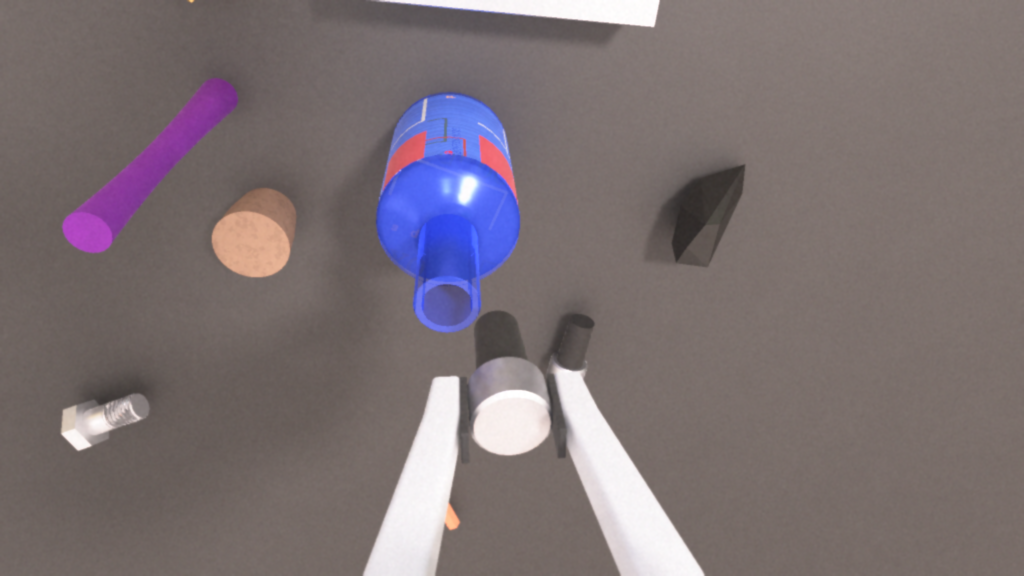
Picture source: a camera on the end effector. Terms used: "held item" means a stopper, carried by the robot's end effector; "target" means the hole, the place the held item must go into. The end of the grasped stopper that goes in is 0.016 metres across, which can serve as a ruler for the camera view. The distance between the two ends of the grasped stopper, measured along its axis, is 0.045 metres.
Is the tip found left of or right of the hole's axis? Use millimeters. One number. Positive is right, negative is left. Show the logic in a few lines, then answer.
Tip at [496, 329], hole at [447, 305]
Gap along the axis ≈ 11.0 mm
Pushed straight in, it lands at [494, 310]
Its miss has a component of 47.5 px right
Scale that way ≈ 3.03 px/mm
Offset = 47.5 / 3.03 = 15.7 mm
So: 15.7

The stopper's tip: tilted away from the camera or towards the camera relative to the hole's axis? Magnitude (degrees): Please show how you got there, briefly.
Tip at [496, 329]
30 mm back along its center line: [506, 389]
If it were straight, that would be at [501, 391]
The difference has a component of 1.9 px towards the camera
At about 2.71 px/mm, that's 1.9 / 2.71 = 0.7 mm
Its tail end leans asin(0.7 / 30) = 1° that way, so its tip points away from the camera
So: Away, 1°

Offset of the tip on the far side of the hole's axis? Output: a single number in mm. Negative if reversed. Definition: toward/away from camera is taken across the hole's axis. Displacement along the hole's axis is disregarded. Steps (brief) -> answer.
Tip at [496, 329], hole at [447, 305]
Gap along the axis ≈ 11.0 mm
Pushed straight in, it lands at [494, 310]
Its miss has a component of 6.2 px away from the camera
Scale that way ≈ 2.51 px/mm
Offset = 6.2 / 2.51 = 2.5 mm
So: 2.5

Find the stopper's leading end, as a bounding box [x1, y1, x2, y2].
[474, 310, 518, 347]

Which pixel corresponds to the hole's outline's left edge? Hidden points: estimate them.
[421, 306]

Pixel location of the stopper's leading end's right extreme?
[518, 328]

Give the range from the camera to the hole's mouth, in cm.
23.0 cm

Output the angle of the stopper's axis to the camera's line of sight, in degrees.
35°

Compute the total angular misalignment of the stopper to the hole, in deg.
3°
